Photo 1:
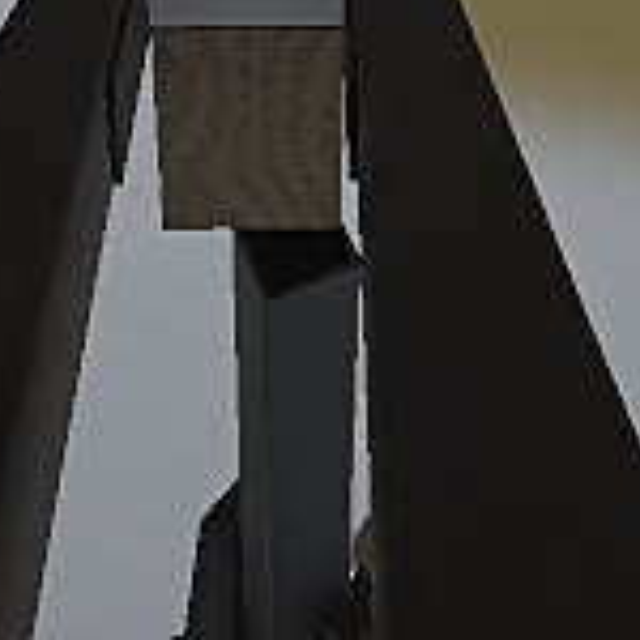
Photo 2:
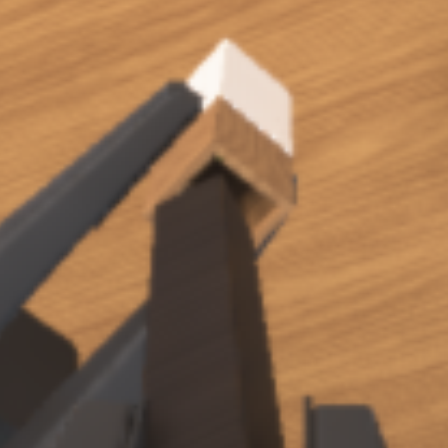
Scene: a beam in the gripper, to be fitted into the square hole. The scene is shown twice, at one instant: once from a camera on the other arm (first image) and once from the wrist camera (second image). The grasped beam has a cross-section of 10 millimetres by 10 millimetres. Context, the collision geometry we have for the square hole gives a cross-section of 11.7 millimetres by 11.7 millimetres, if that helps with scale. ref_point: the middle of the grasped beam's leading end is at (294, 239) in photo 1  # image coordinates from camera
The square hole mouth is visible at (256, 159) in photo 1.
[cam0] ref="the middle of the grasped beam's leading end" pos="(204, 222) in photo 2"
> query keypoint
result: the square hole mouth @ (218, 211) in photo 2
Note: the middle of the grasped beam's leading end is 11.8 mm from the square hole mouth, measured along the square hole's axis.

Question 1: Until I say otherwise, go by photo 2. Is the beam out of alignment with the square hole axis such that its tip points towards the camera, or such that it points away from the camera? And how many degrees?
away, 4°
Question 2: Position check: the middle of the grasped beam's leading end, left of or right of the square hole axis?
left
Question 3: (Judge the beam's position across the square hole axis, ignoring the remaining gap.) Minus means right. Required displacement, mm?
-1.9 mm
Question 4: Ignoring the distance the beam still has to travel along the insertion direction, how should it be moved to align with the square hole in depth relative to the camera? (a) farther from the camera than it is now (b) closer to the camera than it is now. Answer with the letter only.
a
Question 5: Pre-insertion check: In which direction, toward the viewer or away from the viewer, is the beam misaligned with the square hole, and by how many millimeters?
Toward the viewer, 3.3 mm
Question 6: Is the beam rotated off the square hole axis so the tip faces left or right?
left
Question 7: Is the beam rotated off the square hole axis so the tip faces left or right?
left
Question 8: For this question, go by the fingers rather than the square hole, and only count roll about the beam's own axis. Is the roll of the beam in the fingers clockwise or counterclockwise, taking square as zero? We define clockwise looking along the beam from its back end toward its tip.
counterclockwise
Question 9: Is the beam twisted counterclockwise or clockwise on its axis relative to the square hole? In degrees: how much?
clockwise, 23°
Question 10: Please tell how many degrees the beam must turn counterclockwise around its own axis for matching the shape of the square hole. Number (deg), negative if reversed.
+23
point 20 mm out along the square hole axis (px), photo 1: (260, 317)
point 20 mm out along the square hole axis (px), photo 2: (212, 273)
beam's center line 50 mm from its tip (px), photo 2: (212, 406)
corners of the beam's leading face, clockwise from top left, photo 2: (152, 206), (221, 173), (254, 237), (187, 270)
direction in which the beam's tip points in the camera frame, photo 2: [-0.13, -0.28, 0.95]
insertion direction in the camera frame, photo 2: [-0.07, -0.34, 0.94]
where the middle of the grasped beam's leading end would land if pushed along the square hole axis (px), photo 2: (208, 188)
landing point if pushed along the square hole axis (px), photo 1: (293, 144)
